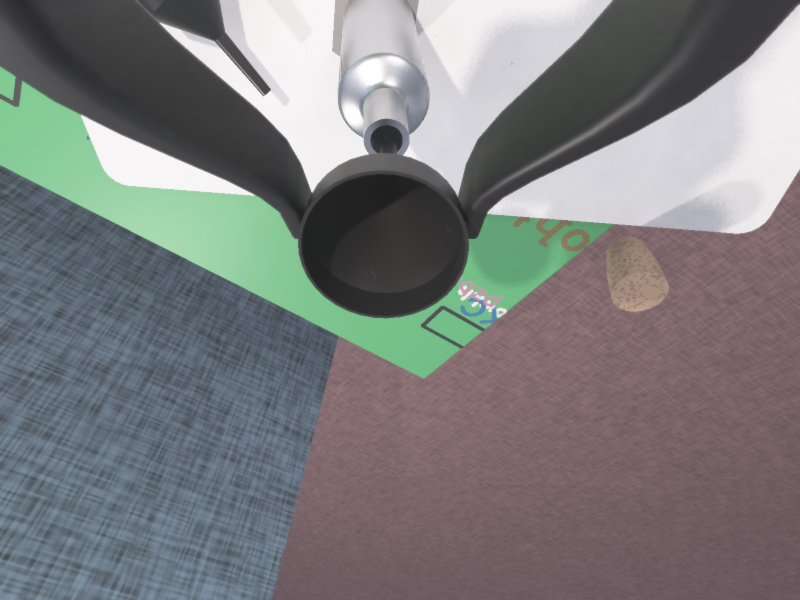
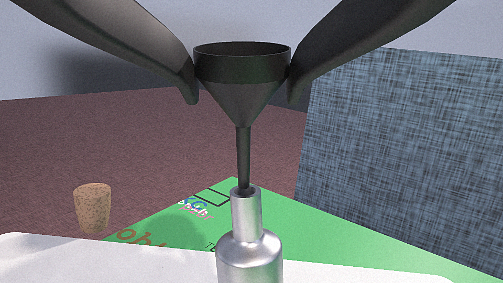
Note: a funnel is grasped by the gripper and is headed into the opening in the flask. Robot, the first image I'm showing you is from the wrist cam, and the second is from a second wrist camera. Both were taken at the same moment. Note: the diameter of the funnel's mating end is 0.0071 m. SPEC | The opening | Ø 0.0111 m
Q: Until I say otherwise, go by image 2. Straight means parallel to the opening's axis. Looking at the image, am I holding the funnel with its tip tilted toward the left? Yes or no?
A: Yes
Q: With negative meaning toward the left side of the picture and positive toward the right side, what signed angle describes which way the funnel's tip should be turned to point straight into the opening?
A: +3°
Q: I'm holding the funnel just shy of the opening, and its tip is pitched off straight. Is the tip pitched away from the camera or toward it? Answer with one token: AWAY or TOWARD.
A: AWAY
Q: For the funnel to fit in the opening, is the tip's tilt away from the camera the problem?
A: Yes
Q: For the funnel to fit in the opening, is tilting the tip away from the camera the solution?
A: No
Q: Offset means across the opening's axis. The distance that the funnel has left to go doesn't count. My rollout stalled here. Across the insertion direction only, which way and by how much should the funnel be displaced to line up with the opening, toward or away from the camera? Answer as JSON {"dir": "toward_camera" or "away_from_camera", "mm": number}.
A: {"dir": "toward_camera", "mm": 2.1}
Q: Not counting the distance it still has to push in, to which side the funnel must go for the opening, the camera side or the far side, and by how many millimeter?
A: To the camera side, 2.1 mm.
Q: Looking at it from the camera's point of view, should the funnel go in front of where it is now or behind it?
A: front
